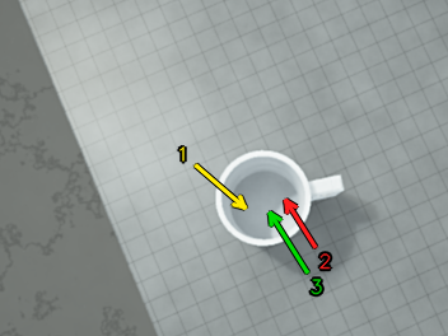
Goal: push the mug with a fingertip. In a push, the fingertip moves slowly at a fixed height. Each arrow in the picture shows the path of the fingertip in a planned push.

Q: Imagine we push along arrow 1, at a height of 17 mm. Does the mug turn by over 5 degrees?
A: Yes
